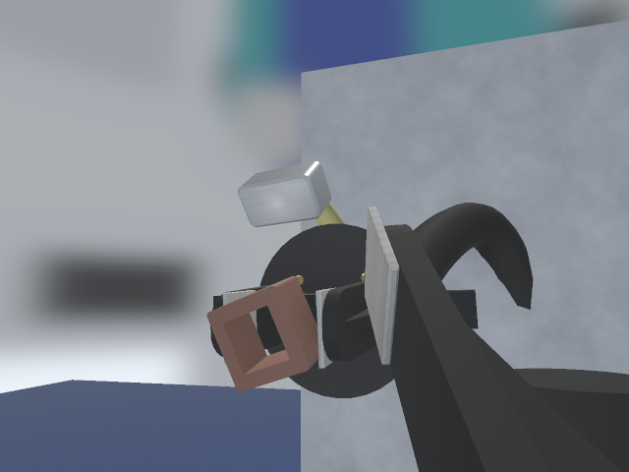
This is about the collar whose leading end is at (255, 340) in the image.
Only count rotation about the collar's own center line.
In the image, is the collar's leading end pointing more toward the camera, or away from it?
Toward
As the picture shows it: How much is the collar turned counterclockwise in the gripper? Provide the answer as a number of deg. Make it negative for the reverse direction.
+19
